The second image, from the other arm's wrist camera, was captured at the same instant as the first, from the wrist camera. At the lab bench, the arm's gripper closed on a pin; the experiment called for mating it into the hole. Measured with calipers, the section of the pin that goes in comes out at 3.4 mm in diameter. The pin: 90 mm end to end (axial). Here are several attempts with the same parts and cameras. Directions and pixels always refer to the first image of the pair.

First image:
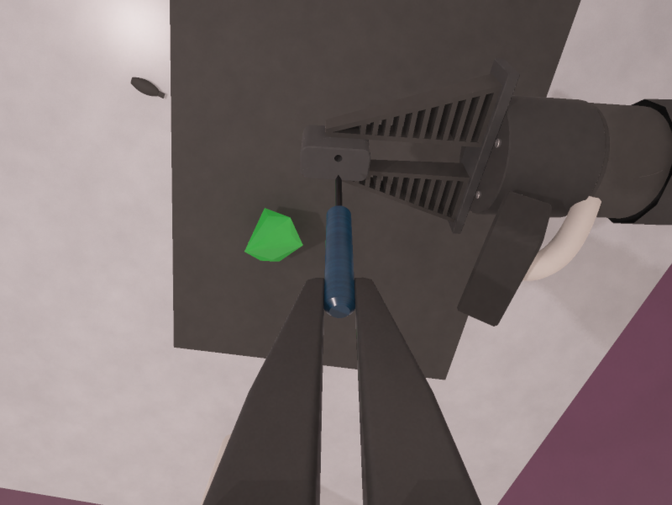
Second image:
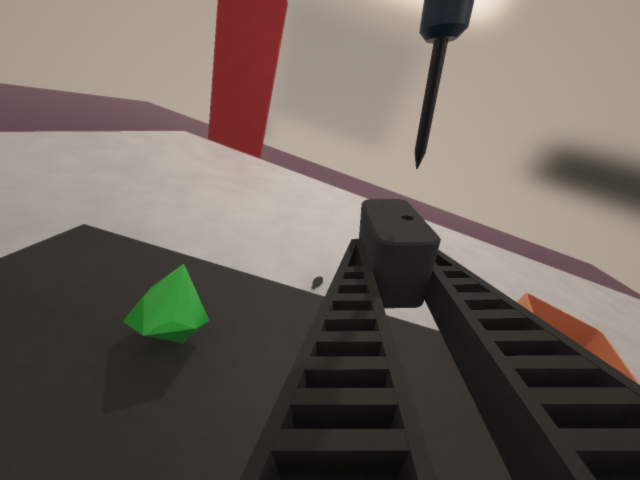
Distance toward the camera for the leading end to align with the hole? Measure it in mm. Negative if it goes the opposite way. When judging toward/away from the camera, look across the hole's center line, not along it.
0.0

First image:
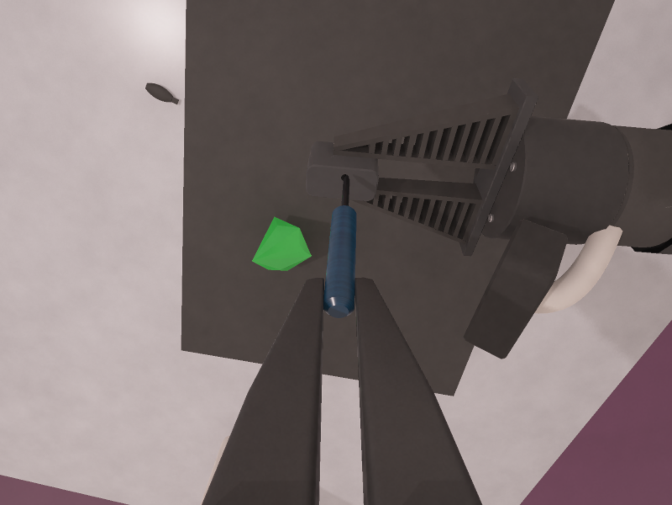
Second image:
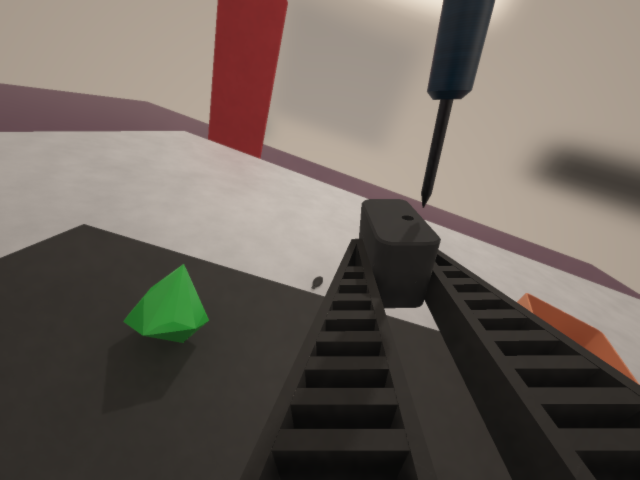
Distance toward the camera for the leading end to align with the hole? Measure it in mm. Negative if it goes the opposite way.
-4.4

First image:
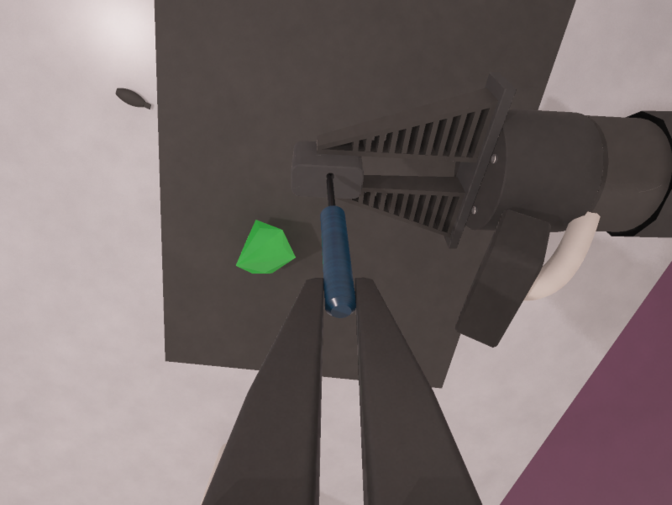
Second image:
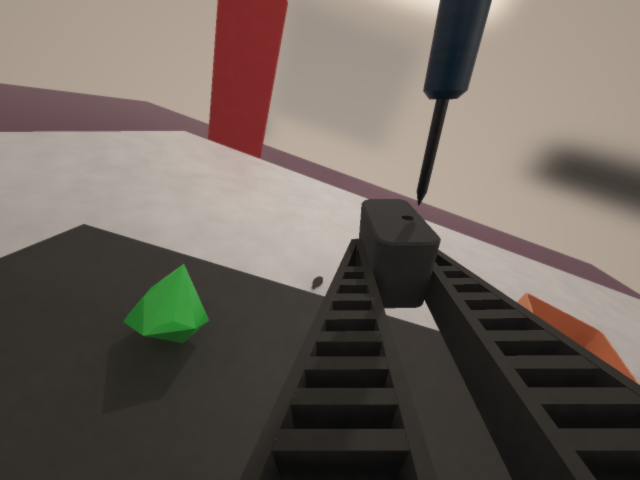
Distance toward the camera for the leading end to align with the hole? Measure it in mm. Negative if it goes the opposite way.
-3.4

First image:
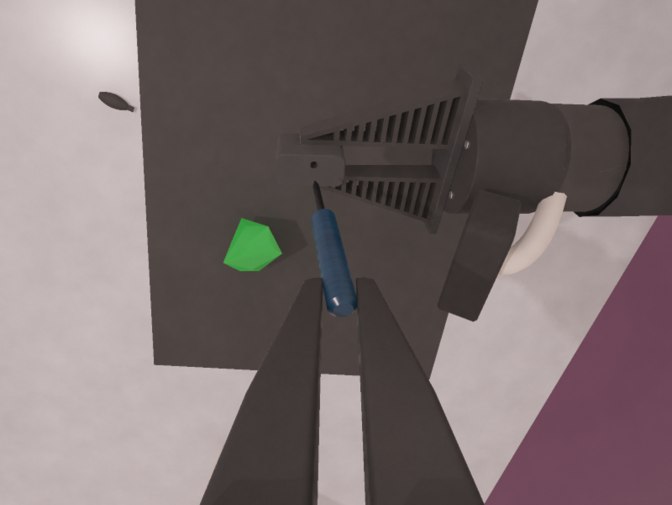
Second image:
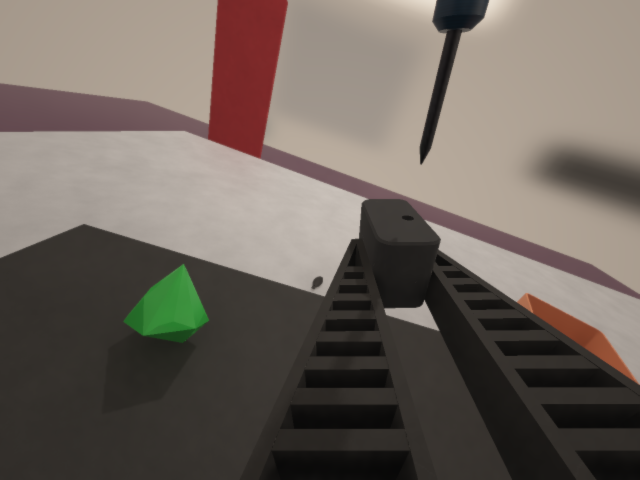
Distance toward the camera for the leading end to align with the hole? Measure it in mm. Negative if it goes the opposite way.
-1.1

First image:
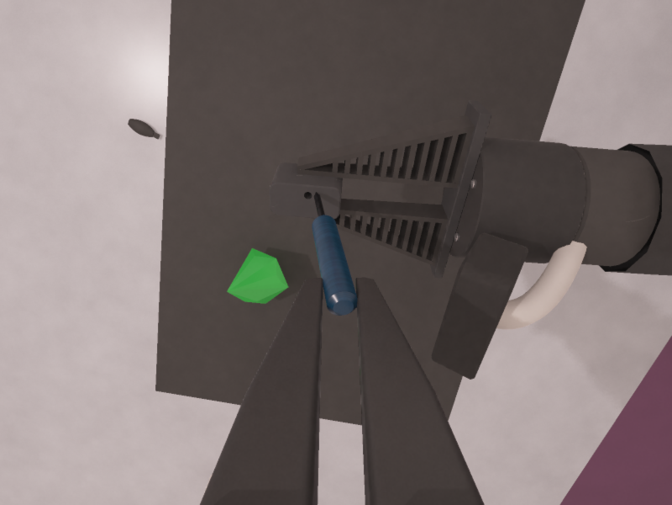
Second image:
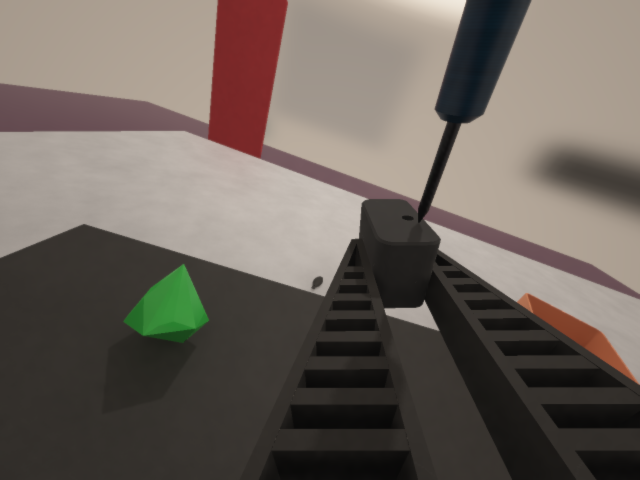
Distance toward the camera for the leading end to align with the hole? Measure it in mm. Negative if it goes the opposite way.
-3.0

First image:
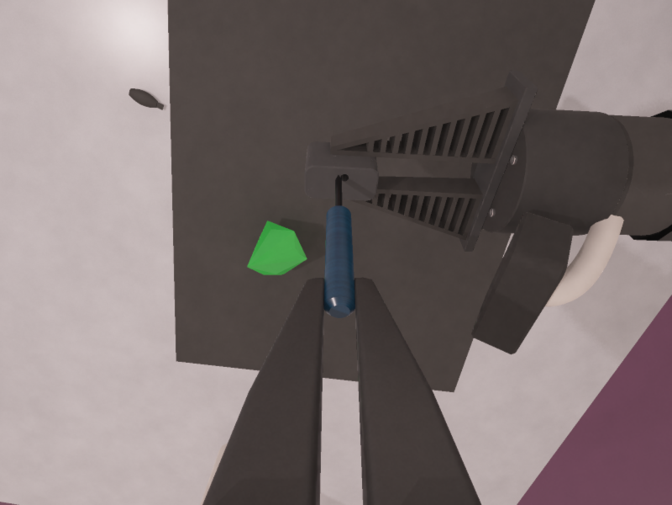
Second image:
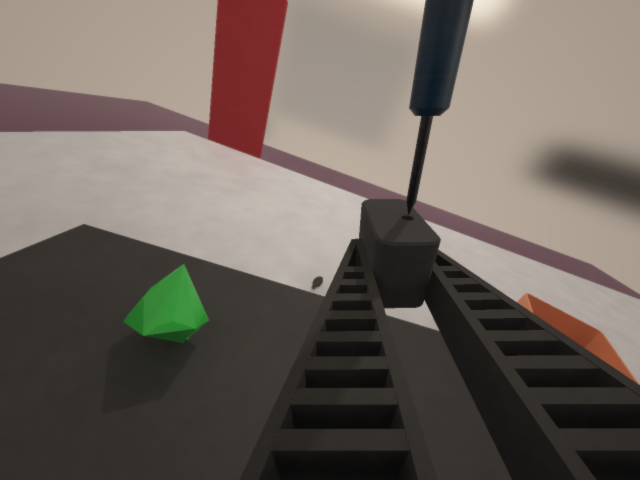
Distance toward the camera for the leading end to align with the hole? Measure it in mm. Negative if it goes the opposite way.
-1.7
